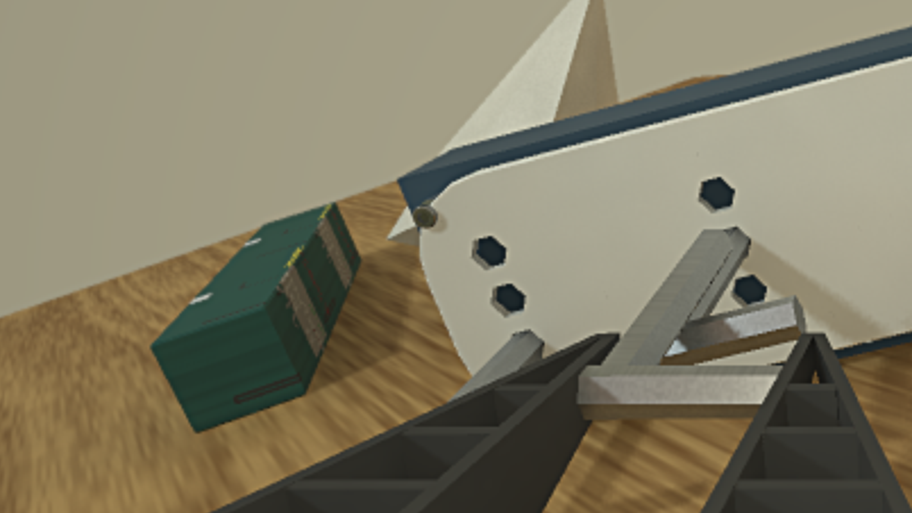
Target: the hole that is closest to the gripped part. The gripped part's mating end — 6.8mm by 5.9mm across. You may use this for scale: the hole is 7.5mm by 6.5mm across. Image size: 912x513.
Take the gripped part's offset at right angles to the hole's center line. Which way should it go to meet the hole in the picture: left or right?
Left

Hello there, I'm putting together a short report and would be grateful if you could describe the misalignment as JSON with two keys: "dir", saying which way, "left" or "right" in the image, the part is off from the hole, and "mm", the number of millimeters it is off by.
{"dir": "right", "mm": 4.6}

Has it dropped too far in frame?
Yes

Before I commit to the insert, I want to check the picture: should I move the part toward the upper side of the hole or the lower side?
Move it toward the upper side in the picture.

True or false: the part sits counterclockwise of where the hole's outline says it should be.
False.

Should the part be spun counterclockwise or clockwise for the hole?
Counterclockwise

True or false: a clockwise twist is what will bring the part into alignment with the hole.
False
